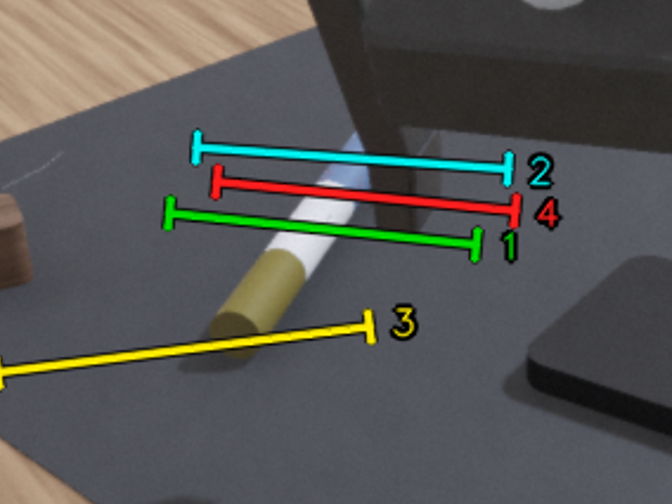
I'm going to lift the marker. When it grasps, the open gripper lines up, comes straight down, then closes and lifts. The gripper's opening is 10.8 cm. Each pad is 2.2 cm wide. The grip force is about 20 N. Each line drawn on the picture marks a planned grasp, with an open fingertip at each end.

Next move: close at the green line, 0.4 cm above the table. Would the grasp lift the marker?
Yes
